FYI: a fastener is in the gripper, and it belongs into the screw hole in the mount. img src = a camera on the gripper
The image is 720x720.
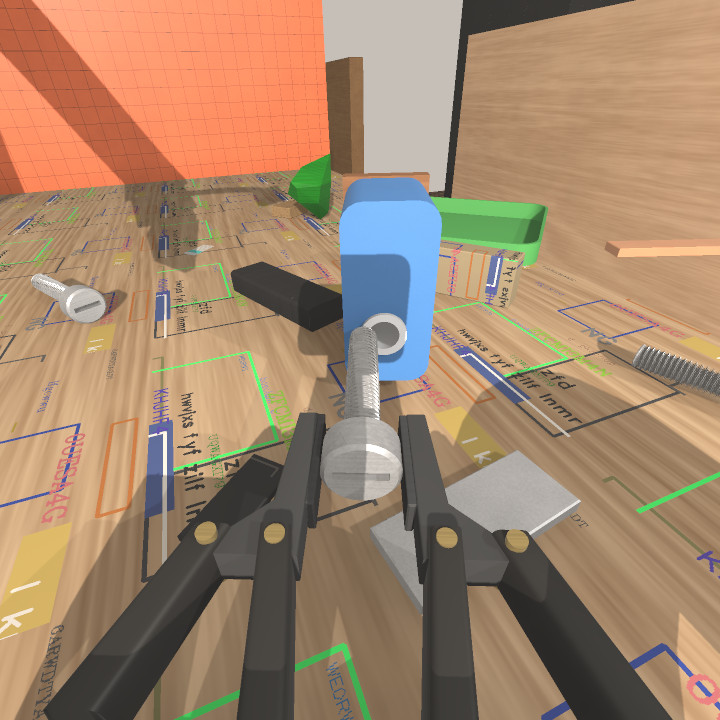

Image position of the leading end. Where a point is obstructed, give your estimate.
[363, 338]
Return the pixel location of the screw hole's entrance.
[383, 335]
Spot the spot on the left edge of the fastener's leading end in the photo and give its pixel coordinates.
[349, 338]
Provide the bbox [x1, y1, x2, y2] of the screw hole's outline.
[368, 321, 399, 348]
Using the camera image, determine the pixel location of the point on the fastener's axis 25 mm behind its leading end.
[362, 372]
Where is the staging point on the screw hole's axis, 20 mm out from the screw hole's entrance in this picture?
[385, 361]
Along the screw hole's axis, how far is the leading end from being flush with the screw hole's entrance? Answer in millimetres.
0.4 mm
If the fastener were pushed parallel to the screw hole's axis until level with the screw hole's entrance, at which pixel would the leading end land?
[363, 337]
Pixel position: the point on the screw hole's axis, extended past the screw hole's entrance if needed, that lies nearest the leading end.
[383, 336]
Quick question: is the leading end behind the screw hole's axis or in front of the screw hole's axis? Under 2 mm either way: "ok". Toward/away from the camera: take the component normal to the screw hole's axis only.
ok
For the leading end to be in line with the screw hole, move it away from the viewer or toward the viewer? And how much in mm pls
0.7 mm toward
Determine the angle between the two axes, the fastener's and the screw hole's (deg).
0
